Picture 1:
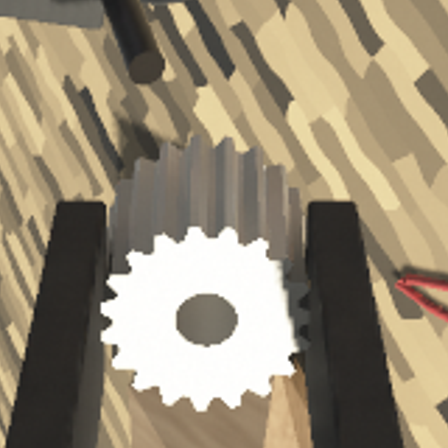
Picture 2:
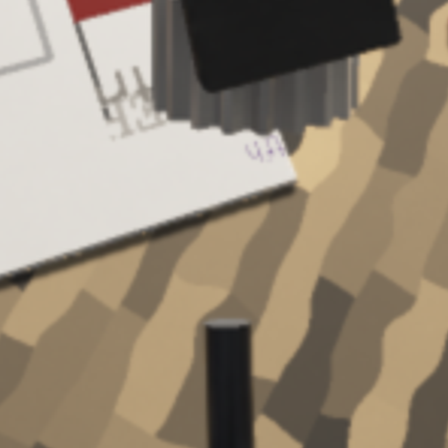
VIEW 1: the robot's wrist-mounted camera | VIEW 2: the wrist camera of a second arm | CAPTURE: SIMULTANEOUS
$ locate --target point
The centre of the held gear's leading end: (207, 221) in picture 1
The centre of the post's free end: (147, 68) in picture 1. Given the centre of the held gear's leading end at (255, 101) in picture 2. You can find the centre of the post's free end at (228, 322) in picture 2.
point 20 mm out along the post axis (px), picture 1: (190, 178)
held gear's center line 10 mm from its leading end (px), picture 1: (206, 291)
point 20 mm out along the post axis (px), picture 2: (223, 127)
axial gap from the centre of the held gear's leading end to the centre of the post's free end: 22.7 mm
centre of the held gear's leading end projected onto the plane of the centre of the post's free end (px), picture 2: (261, 318)
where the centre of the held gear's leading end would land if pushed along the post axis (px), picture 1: (156, 91)
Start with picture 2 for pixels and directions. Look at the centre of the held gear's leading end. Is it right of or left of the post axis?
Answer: right
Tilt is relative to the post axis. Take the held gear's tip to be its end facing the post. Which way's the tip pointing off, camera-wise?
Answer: Away from the camera.
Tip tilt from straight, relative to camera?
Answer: 17.6° away from the camera.
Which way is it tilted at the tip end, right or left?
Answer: left
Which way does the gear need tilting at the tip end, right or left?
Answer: Right
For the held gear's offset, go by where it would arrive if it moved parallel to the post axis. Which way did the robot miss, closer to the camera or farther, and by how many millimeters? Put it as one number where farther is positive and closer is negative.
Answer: +2.0 mm
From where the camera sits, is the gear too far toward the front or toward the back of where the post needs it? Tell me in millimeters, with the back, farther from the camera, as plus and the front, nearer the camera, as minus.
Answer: +2.0 mm
